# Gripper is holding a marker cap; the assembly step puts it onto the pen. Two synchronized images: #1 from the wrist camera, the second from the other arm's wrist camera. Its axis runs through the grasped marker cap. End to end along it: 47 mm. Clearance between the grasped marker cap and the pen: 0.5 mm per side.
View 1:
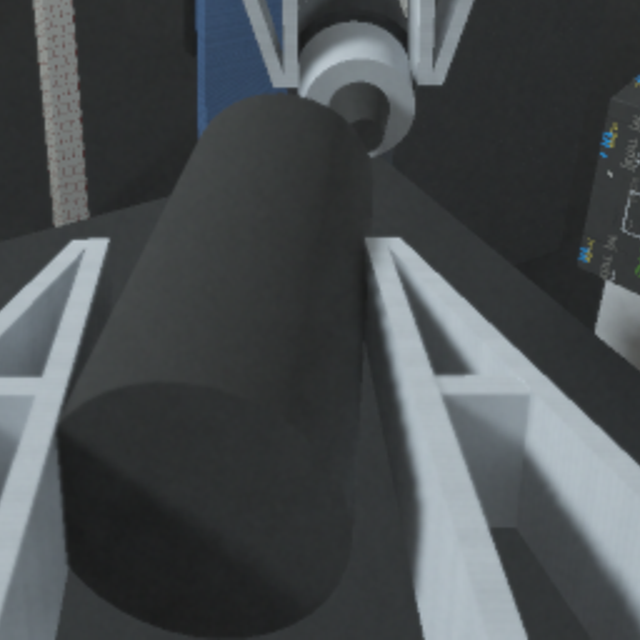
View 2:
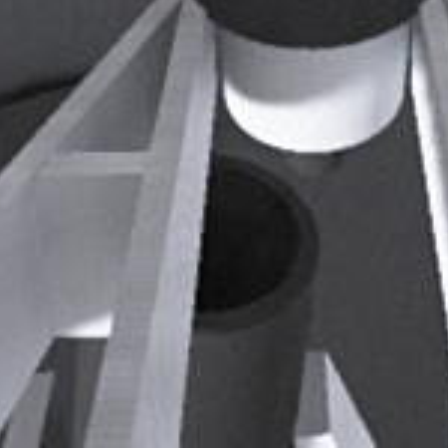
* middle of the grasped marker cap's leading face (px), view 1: (282, 176)
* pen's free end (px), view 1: (363, 136)
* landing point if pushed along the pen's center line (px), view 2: (197, 154)
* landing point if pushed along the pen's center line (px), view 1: (281, 139)

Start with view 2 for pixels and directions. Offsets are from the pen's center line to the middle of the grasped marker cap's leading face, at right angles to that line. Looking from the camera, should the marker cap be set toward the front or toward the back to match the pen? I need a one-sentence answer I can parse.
It should be set toward the front.
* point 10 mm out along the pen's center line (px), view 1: (371, 180)
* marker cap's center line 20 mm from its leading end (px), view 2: (186, 408)
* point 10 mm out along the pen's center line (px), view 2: (318, 245)
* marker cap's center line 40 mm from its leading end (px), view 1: (211, 437)
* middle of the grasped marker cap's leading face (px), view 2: (203, 232)
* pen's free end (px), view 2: (315, 154)

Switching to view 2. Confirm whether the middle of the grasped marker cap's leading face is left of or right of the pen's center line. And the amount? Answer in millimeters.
left, 10 mm

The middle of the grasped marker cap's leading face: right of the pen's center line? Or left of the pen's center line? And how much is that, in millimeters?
left, 10 mm

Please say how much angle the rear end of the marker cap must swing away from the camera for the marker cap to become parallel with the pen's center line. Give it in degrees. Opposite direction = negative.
4
